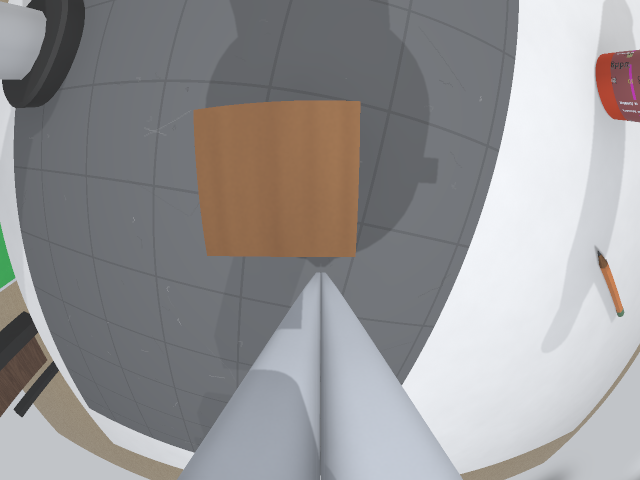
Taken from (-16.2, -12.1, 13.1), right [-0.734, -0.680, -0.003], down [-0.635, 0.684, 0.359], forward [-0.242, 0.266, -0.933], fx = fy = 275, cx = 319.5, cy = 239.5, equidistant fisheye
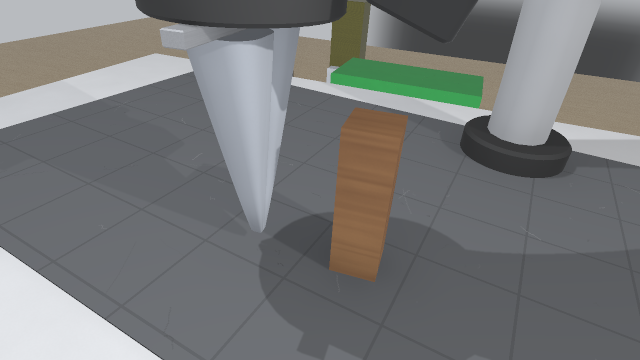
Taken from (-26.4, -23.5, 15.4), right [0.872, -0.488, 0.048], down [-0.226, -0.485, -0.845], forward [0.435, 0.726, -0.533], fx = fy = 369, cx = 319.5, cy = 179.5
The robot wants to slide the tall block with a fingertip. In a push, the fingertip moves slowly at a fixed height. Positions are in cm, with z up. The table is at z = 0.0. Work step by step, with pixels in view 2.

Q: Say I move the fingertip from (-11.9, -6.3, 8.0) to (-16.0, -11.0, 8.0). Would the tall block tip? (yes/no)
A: Center of mass: (365, 198)
Path: (383, 93) to (374, 135)
The push is 8.0 cm up, and the edge of the base is 1.4 cm past the center of mass.
Tipping takes table friction over about 0.2, and most tables have more.
Answer: yes
